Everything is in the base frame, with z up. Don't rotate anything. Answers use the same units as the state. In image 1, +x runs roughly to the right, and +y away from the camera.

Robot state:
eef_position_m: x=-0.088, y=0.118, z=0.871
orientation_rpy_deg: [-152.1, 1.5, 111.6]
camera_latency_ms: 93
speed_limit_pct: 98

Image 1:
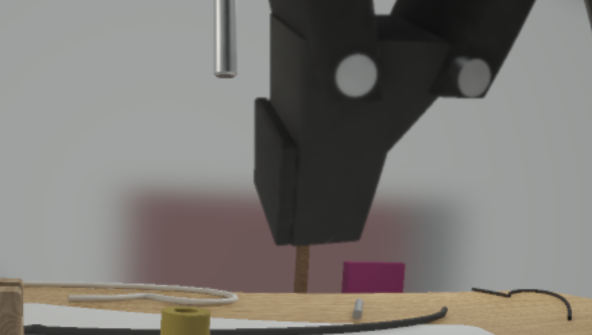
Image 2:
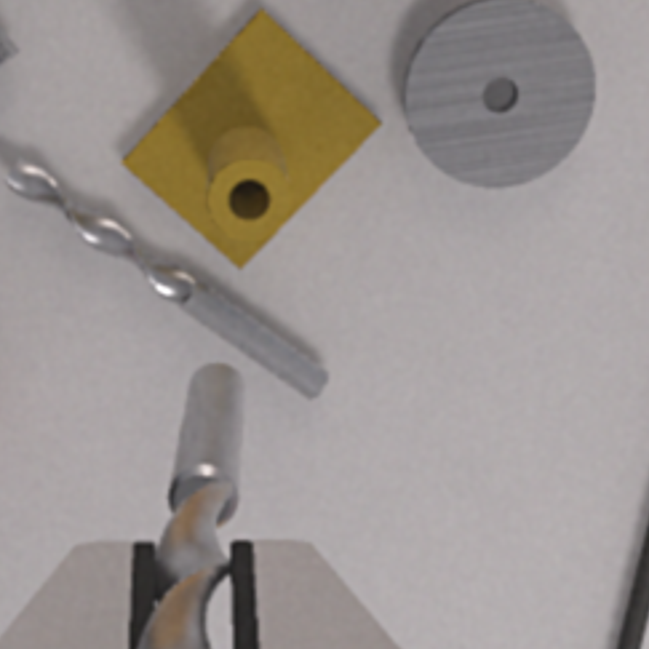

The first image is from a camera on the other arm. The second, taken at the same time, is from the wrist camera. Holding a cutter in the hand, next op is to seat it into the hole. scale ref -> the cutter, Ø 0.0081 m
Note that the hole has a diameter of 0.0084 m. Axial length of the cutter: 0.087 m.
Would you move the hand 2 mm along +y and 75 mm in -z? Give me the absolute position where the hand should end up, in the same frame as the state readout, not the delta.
x=-0.088, y=0.120, z=0.796
